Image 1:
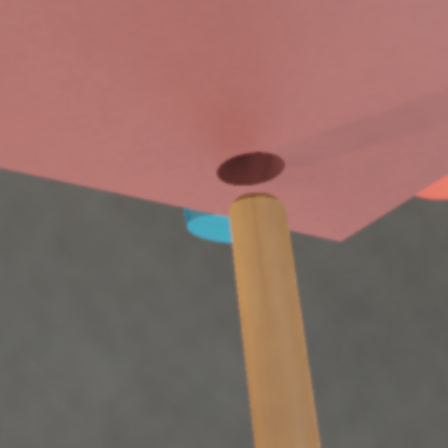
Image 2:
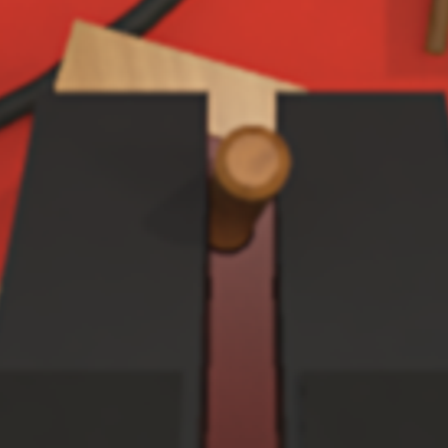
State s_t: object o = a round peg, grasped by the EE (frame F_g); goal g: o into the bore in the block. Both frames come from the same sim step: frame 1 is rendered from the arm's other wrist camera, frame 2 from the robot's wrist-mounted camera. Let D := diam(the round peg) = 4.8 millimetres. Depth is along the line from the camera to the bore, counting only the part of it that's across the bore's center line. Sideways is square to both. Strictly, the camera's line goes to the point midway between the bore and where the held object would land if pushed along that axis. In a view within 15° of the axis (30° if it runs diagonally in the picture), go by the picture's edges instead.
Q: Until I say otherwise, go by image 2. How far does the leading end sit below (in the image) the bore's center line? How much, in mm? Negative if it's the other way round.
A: -0.2
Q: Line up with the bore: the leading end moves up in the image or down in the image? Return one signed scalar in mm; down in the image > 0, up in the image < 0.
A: +0.2
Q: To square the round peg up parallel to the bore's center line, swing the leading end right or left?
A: Right
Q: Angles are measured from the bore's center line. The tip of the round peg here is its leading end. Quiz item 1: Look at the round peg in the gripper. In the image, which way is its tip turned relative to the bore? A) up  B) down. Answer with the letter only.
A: B
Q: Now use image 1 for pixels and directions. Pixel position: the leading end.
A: [255, 199]
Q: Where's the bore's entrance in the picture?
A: [250, 169]
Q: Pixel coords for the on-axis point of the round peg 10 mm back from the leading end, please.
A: [270, 311]
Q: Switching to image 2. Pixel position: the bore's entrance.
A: [226, 226]
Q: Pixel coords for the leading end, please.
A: [227, 226]
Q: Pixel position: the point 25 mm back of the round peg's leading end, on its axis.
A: [235, 205]
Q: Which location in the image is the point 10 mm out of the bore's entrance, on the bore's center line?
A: [225, 232]
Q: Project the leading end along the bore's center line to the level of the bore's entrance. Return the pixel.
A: [227, 224]
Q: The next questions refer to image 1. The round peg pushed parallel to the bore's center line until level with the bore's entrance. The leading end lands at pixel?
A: [249, 170]
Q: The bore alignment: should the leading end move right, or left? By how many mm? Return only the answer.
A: 0.2 mm right
